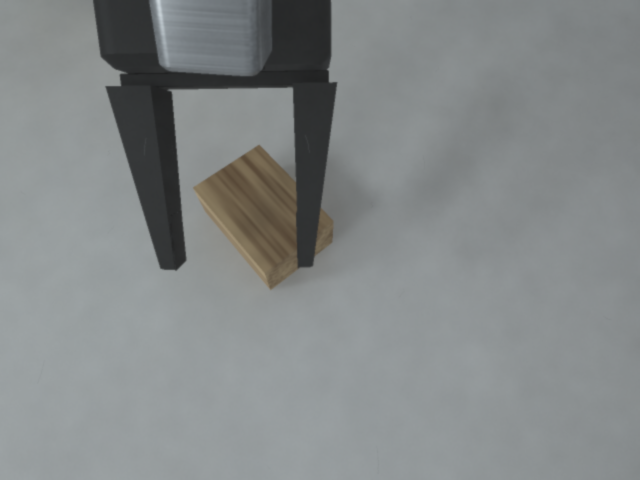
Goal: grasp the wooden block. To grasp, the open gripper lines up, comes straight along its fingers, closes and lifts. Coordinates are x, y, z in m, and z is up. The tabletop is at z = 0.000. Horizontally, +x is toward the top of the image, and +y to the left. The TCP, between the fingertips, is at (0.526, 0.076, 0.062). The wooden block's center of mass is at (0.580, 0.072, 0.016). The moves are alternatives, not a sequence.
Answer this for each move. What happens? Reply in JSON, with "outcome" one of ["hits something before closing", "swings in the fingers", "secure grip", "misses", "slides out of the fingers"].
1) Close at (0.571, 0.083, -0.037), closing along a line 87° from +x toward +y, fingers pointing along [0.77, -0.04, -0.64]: {"outcome": "hits something before closing"}
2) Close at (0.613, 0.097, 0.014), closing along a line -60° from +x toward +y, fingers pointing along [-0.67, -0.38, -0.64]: {"outcome": "slides out of the fingers"}
